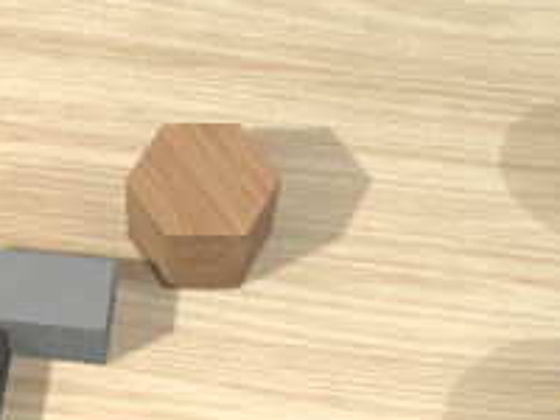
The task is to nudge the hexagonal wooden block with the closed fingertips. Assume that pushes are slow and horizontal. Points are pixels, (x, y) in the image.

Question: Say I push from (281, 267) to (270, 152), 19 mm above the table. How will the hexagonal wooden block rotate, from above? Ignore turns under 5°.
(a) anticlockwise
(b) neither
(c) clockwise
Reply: a
